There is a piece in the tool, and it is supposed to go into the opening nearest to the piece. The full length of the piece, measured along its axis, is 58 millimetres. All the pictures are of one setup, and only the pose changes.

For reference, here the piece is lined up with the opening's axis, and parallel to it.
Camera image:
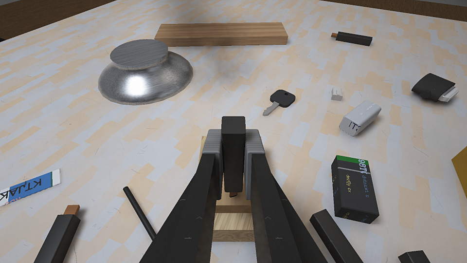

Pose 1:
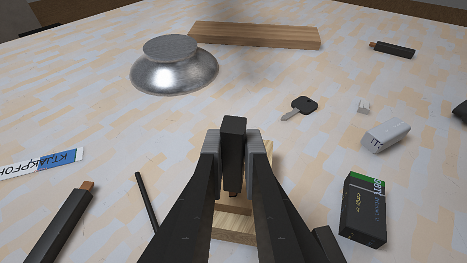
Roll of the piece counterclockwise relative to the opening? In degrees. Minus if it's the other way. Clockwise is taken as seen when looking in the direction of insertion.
0
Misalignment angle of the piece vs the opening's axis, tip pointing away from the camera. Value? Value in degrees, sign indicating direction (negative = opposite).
0
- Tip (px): (233, 190)
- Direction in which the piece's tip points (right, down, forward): [0.00, 0.69, 0.72]

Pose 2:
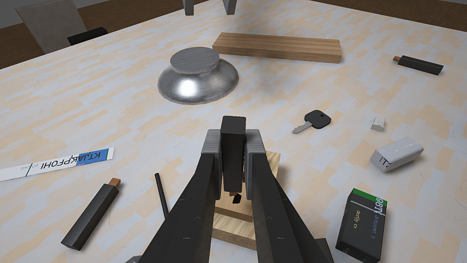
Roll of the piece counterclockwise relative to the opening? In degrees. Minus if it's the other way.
11
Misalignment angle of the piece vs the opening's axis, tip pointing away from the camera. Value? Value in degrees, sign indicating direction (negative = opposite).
1
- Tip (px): (233, 190)
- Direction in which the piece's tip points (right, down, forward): [0.00, 0.69, 0.72]

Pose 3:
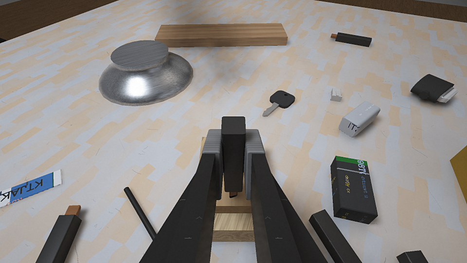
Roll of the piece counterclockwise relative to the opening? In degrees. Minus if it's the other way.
0
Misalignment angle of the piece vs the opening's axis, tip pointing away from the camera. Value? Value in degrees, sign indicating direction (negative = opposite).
0
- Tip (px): (233, 190)
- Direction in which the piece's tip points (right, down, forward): [0.00, 0.69, 0.73]
